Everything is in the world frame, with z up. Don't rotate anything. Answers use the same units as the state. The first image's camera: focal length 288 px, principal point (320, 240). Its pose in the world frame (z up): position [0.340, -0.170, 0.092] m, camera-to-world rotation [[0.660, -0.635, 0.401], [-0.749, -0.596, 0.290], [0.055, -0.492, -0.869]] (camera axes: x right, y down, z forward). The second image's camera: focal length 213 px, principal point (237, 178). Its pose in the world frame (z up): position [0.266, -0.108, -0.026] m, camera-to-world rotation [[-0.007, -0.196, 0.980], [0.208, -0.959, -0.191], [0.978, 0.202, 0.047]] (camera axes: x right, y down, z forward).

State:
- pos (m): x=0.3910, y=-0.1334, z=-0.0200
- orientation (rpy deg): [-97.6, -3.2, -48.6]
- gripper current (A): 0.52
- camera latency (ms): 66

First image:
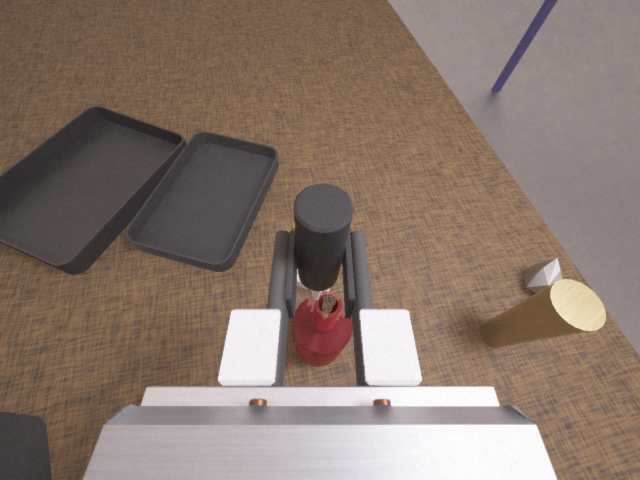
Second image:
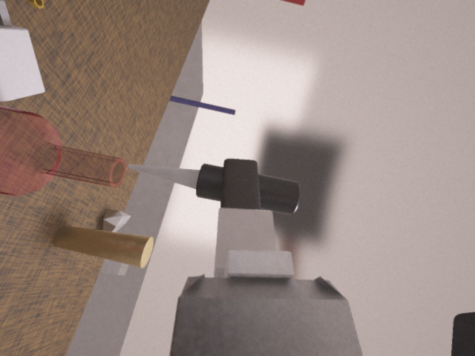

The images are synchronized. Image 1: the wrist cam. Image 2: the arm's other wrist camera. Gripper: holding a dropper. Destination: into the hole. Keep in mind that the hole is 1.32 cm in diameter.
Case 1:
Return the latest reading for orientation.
[-97.6, -3.2, -48.6]

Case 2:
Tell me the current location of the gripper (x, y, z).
x=0.3910, y=-0.1334, z=-0.0200

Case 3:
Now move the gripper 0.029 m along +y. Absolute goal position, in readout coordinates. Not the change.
x=0.3910, y=-0.1044, z=-0.0200
